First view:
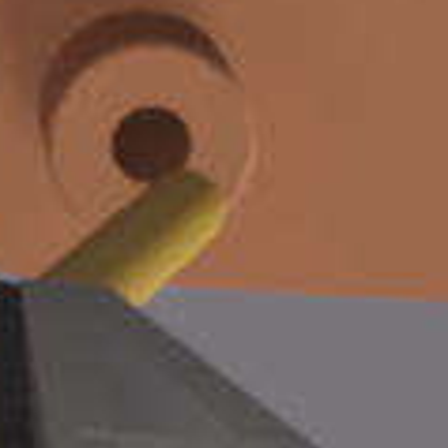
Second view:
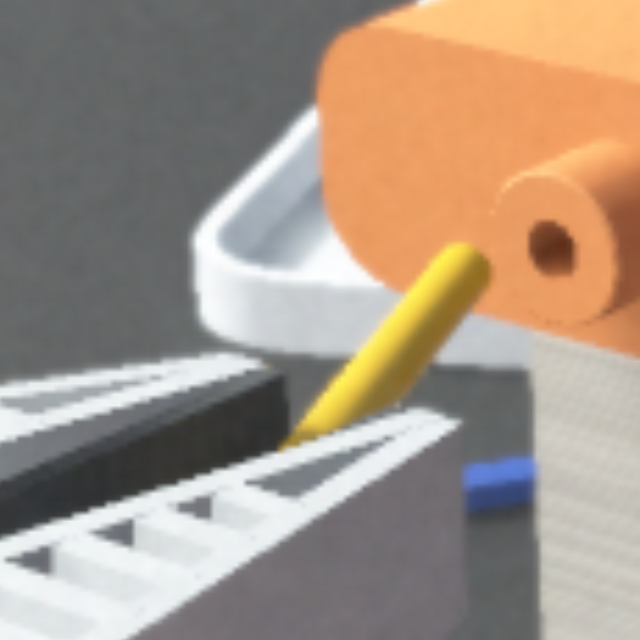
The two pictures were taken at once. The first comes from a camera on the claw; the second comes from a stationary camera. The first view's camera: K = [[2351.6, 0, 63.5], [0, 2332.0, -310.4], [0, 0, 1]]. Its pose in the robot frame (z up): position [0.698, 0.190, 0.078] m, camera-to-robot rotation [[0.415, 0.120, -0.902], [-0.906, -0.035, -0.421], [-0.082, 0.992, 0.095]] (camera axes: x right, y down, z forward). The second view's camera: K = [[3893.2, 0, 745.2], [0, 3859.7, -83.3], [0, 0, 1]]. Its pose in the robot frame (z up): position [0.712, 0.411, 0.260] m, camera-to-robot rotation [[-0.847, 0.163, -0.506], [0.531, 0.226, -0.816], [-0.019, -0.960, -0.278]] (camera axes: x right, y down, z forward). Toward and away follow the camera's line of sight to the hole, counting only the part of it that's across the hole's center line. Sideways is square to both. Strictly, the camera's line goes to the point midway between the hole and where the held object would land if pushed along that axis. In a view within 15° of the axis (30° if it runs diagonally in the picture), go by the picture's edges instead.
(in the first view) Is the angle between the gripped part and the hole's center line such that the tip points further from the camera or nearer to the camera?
further
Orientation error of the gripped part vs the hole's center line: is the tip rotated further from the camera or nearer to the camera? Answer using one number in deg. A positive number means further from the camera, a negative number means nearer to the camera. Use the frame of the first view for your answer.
9
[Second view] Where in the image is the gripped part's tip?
[464, 271]
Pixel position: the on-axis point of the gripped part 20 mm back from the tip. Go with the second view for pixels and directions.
[400, 350]
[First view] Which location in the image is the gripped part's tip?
[186, 206]
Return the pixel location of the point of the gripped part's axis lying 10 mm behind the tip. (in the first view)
[138, 248]
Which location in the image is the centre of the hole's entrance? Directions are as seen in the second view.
[552, 250]
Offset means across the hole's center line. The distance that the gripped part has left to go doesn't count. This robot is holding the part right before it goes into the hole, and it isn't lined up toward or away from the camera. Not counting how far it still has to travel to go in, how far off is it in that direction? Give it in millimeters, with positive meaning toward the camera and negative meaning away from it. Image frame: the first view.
-2 mm
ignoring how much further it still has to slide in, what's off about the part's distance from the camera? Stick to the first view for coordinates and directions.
it's too far
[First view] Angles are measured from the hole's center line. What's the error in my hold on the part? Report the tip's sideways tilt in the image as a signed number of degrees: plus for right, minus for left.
23°
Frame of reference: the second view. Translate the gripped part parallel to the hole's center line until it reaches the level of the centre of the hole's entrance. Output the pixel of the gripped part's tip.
[539, 236]
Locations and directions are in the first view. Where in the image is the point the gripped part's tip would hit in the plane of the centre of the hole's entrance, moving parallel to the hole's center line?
[169, 159]
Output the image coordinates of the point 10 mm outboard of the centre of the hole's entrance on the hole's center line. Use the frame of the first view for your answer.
[165, 186]
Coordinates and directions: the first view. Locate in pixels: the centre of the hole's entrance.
[151, 144]
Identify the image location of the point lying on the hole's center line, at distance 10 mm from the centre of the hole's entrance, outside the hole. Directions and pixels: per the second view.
[483, 282]
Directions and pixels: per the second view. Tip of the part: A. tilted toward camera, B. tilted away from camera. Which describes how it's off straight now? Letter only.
B
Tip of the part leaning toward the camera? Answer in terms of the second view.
No
